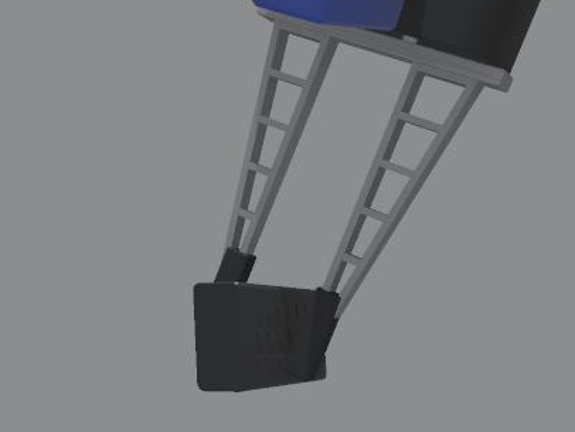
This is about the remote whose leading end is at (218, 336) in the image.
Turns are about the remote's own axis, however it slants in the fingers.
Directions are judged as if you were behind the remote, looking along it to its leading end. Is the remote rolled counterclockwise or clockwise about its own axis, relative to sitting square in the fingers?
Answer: Clockwise
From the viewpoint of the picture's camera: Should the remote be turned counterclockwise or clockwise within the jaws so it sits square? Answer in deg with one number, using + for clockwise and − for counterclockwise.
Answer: +26
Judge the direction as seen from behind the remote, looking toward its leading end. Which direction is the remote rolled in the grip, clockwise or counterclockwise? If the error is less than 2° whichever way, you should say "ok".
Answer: Clockwise
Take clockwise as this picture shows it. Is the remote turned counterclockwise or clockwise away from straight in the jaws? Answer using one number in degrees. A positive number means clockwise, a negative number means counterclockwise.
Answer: -26
